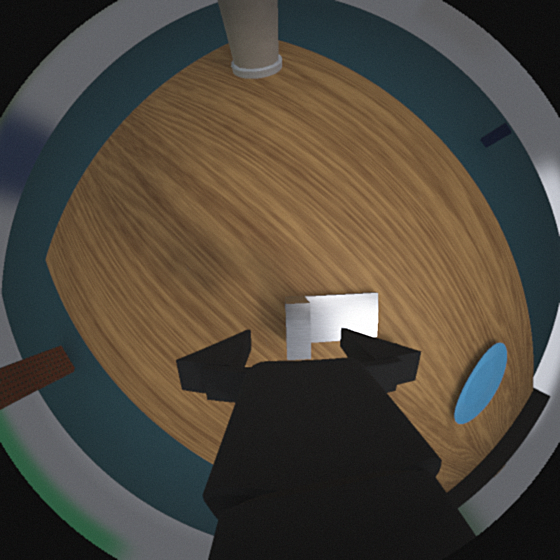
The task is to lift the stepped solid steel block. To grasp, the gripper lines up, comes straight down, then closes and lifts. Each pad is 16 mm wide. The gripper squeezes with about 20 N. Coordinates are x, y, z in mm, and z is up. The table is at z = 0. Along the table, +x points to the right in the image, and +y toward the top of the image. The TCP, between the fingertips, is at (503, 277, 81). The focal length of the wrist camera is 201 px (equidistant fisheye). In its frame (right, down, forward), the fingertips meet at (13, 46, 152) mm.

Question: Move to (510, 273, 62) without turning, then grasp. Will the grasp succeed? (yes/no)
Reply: no

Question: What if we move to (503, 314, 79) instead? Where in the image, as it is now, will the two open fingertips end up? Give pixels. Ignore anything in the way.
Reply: (250, 291) and (341, 290)

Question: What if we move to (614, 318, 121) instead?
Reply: (415, 290) and (474, 287)
